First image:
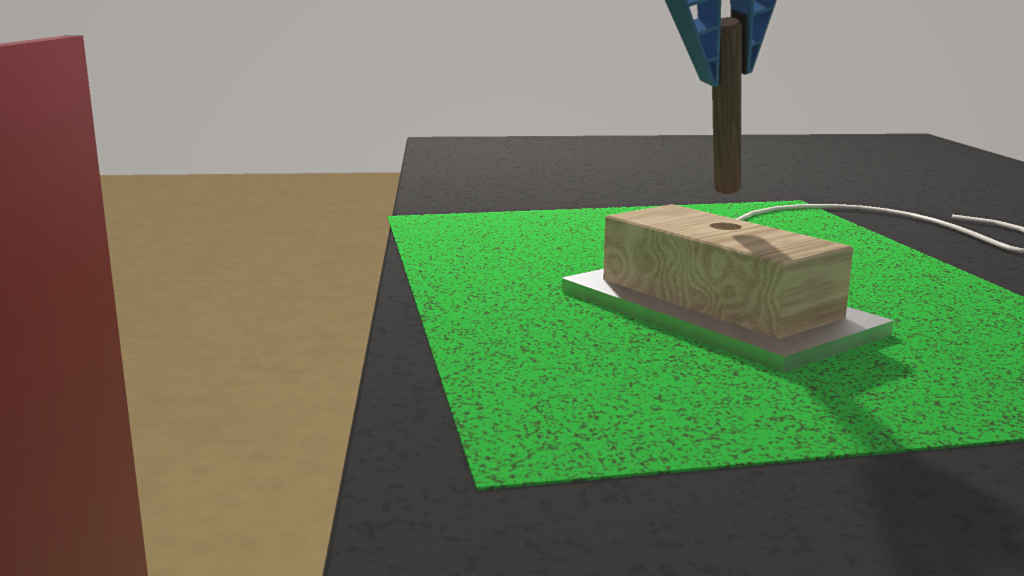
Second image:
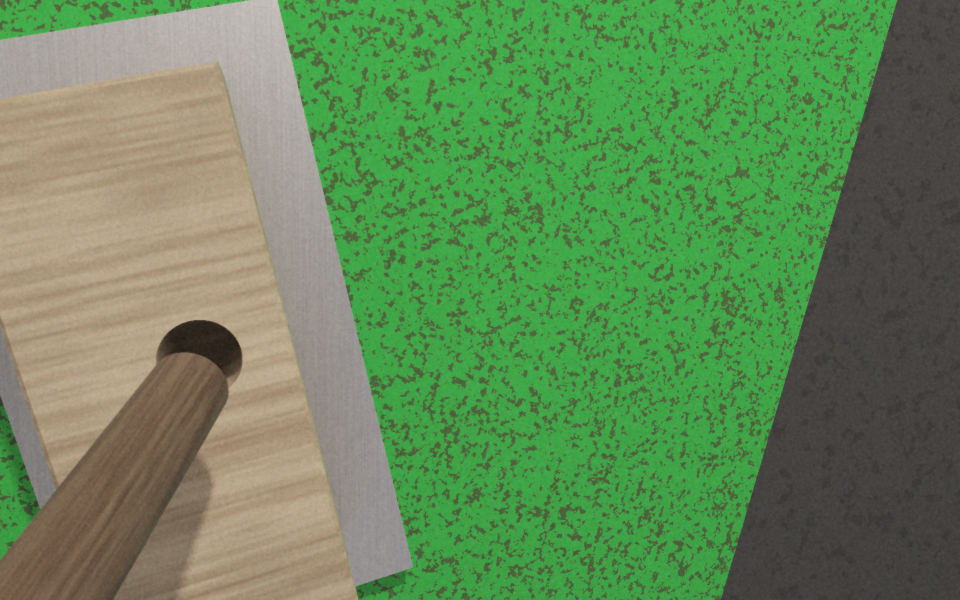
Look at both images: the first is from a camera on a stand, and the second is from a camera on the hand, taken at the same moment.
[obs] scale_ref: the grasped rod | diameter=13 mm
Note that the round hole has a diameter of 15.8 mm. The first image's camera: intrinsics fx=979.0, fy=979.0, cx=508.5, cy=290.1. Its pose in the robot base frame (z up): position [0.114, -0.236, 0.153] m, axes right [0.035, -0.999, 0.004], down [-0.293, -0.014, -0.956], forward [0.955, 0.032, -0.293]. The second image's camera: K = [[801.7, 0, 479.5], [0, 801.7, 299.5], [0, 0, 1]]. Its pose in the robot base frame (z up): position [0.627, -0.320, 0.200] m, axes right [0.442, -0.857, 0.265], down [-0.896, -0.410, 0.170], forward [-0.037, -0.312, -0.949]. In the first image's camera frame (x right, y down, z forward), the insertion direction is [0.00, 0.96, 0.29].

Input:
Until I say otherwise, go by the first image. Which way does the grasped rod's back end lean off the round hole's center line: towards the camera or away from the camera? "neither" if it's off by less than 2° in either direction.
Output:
Towards

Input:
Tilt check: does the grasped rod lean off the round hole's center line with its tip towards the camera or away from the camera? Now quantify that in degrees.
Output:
Away, 20°

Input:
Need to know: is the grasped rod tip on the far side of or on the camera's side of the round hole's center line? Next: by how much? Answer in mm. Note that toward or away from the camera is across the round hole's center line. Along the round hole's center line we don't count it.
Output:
0 mm

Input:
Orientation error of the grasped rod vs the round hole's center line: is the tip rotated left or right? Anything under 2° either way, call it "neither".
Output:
Right

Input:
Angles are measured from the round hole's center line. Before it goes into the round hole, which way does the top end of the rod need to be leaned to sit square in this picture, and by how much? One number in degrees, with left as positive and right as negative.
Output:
-4°
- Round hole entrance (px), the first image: [725, 226]
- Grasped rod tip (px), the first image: [727, 188]
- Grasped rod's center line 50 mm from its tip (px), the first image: [726, 94]
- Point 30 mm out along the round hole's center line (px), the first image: [729, 165]
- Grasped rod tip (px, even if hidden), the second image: [192, 383]
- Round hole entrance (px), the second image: [199, 360]
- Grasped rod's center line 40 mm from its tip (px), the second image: [85, 540]
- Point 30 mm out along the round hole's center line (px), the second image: [187, 406]
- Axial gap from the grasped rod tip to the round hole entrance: 19 mm
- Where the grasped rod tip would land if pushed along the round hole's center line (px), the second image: [199, 357]
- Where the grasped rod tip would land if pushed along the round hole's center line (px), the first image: [724, 226]
